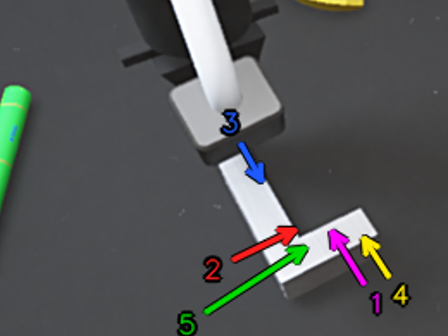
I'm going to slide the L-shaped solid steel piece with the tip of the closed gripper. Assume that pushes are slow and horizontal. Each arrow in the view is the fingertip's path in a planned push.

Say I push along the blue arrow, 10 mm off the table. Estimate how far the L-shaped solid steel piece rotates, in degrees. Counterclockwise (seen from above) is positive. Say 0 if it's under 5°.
0
